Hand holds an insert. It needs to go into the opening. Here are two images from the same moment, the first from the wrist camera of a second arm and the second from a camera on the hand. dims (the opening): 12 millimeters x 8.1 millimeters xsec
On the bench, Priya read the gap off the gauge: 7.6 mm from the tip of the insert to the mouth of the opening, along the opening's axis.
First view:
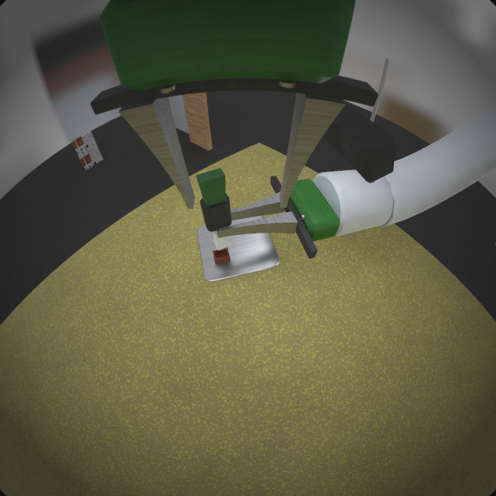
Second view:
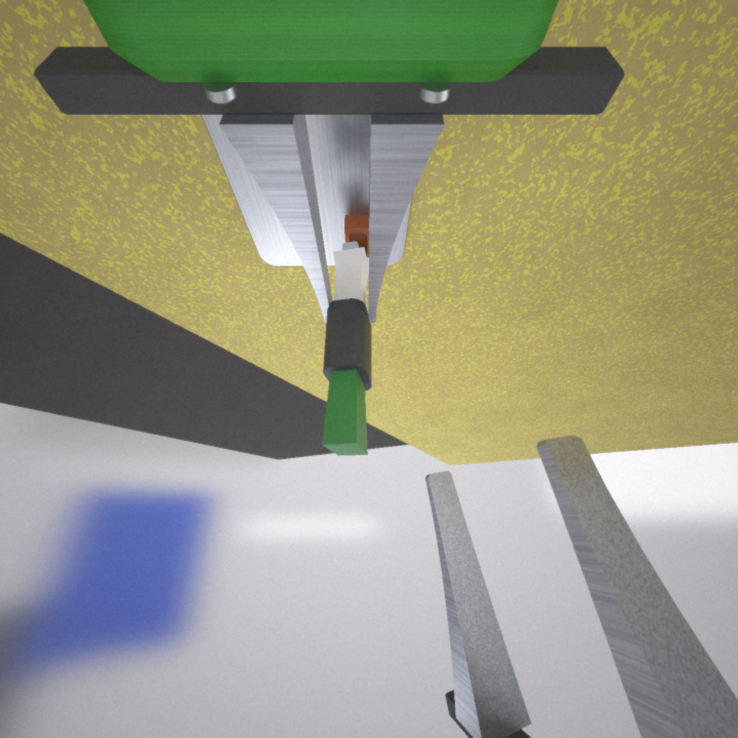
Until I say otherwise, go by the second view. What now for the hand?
Turn the insert 9.9 degrees clockwise, as seen from its back end. Shift the insert 3 mm right and 3 mm away from the camera. Then push it straight in.
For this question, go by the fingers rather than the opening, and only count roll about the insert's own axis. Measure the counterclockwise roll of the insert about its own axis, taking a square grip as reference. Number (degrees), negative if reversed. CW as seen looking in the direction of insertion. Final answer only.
9.9
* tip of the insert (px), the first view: [222, 246]
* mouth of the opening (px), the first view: [221, 253]
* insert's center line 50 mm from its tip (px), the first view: [216, 209]
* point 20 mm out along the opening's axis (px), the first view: [218, 241]
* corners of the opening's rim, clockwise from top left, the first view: [214, 251], [226, 249], [227, 255], [215, 258]
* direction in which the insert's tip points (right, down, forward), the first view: [0.01, 0.57, 0.82]
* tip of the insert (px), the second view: [352, 251]
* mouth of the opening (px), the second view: [358, 244]
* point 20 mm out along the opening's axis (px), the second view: [358, 279]
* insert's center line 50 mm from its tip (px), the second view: [349, 355]
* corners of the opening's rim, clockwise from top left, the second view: [348, 233], [367, 233], [367, 255], [350, 255]
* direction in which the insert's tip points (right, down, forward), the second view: [0.00, -0.91, 0.42]
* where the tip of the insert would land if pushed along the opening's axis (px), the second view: [352, 239]
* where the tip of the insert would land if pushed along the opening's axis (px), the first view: [223, 250]
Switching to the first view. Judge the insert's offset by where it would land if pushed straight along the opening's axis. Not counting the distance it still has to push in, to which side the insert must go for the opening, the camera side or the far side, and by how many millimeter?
To the camera side, 3 mm.
